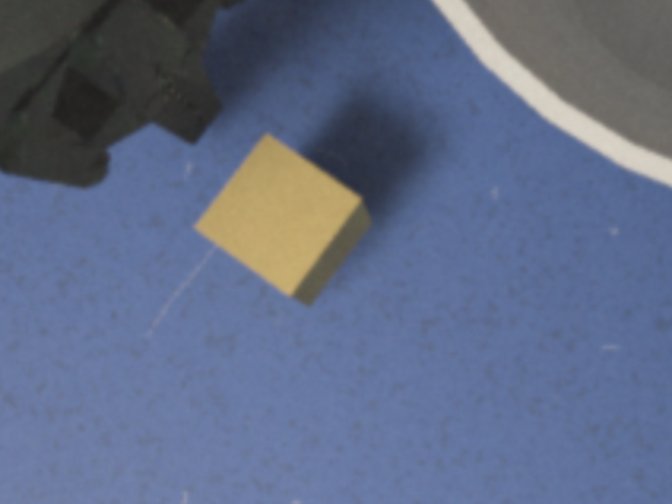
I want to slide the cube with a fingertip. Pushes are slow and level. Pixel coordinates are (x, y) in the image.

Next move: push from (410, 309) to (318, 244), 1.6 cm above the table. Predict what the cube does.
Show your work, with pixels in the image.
In the image, it goes mostly left.
The center of mass is at (288, 224). Projected to the push's height, it's at (284, 220).
The push's line passes through the center of mass.
Pushing left, through the center of mass, slides it with almost no turn.
Answer: It slides along with almost no turn.
